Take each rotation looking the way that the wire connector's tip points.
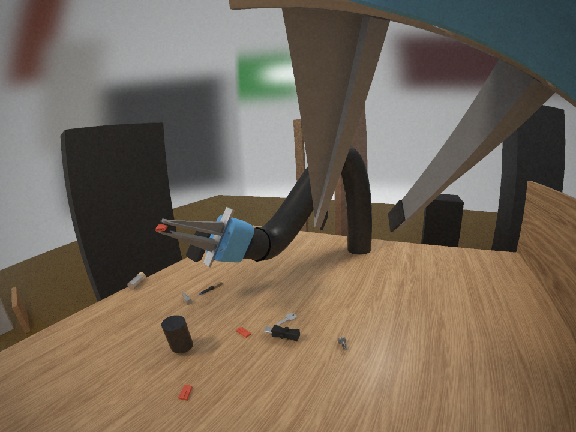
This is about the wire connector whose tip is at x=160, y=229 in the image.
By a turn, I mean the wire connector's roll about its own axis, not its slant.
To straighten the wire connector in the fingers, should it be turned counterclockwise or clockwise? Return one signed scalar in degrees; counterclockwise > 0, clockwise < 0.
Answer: 26.9

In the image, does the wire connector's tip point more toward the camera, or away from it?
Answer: toward

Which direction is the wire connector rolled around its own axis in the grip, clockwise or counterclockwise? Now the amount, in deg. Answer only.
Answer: 26.9° clockwise
